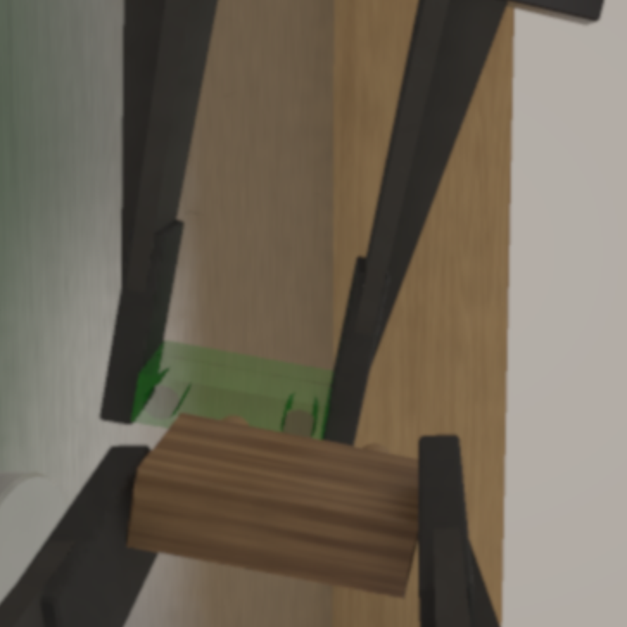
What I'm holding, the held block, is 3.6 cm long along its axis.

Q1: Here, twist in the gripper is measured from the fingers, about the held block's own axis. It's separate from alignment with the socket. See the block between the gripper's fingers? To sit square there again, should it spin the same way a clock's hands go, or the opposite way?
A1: It should spin the opposite way to a clock's hands, by 13.7°.

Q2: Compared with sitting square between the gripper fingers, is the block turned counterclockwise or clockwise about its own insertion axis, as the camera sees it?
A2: Clockwise

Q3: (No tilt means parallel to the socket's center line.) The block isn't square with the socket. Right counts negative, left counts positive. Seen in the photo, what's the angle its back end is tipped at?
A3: 3.9°

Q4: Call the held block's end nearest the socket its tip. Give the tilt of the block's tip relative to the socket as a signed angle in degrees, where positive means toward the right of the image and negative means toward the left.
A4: +3.9°

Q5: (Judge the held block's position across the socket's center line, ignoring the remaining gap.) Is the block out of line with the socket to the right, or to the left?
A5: right

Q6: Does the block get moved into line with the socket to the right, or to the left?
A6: left
